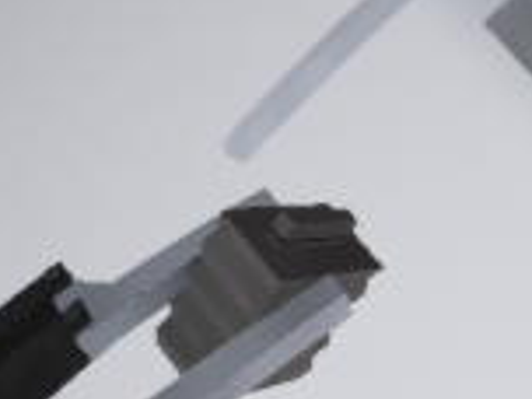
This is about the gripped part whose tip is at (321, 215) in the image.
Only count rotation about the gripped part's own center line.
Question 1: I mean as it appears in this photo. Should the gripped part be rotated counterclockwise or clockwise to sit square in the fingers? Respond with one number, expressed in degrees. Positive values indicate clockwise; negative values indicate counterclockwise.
8.7
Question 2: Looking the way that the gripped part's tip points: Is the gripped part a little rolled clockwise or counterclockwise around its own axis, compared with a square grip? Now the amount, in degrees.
clockwise, 8.7 deg
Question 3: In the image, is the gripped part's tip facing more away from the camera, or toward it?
toward
